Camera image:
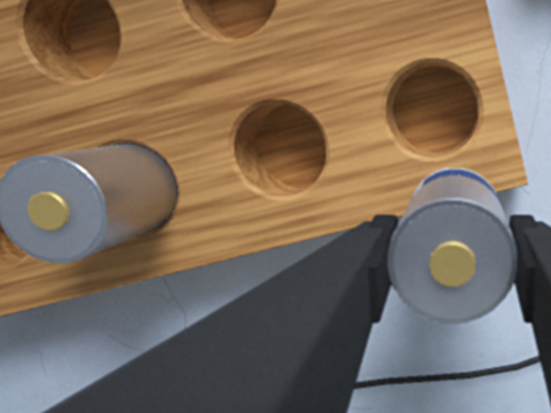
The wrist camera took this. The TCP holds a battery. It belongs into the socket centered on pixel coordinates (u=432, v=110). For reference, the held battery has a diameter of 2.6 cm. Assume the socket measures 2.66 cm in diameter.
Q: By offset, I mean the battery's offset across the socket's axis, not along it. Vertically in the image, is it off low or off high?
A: Low
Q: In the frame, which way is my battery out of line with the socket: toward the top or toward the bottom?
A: bottom
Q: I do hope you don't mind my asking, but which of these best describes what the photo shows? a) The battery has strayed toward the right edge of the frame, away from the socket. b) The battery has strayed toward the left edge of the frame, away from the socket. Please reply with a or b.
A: a
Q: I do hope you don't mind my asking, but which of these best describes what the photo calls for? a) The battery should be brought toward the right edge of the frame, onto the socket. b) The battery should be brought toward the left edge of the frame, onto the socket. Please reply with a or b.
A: b
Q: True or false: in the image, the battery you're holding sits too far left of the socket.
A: False
